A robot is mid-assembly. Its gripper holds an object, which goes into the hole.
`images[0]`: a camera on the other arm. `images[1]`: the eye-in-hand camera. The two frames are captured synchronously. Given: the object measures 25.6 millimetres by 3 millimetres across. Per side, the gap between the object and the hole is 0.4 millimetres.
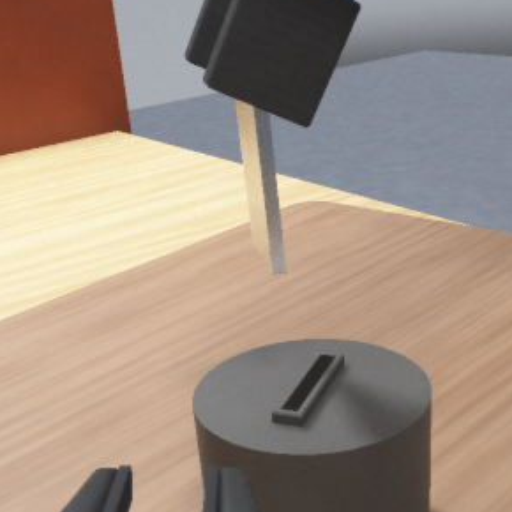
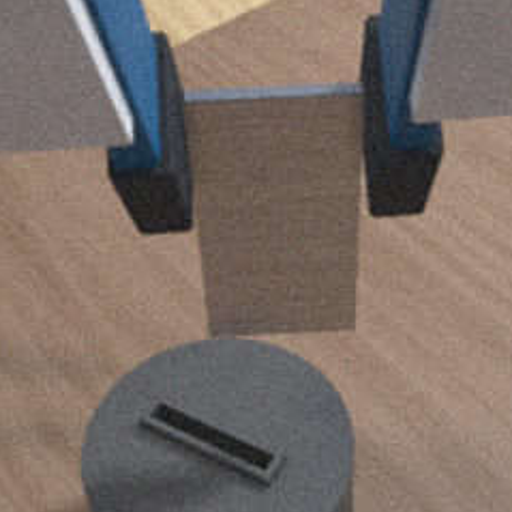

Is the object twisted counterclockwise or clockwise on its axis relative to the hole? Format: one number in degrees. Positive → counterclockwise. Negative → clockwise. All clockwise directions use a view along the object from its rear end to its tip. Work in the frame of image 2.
32.3
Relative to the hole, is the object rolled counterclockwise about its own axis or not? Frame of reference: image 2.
Yes
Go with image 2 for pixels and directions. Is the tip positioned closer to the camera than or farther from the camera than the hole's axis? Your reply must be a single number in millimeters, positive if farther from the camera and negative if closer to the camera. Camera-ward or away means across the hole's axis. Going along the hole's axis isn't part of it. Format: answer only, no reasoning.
3
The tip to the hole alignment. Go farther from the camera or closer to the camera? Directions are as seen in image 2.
Closer
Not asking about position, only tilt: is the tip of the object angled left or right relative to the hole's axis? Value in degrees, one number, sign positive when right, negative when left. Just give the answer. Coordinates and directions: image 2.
-1.4
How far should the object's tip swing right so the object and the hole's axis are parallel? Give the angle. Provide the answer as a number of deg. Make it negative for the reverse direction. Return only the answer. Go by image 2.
1.4
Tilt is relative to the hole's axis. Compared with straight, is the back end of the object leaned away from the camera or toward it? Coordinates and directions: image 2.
Away from the camera
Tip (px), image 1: (268, 255)
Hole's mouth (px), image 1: (309, 381)
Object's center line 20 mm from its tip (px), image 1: (258, 166)
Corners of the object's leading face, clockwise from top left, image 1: (252, 240), (264, 238), (286, 272), (272, 275)
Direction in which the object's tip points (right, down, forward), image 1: [0.13, 0.89, 0.44]
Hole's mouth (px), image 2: (210, 435)
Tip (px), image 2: (281, 328)
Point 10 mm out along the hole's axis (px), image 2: (205, 404)
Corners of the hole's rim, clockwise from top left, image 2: (159, 402), (275, 455), (265, 471), (148, 416)
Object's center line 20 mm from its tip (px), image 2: (279, 245)
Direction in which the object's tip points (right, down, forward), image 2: [0.02, 0.71, 0.70]
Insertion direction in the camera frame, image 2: [0.04, 0.69, 0.73]
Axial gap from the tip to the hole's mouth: 25 mm
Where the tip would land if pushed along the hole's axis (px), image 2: (287, 410)
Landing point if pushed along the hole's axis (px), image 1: (276, 355)
